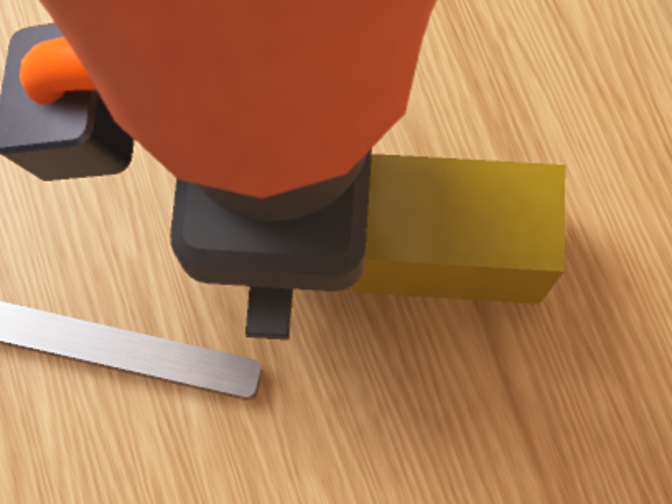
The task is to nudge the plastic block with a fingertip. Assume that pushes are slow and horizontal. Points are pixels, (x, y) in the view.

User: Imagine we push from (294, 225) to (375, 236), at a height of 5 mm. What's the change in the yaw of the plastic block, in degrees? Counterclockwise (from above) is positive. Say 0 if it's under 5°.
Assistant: 0
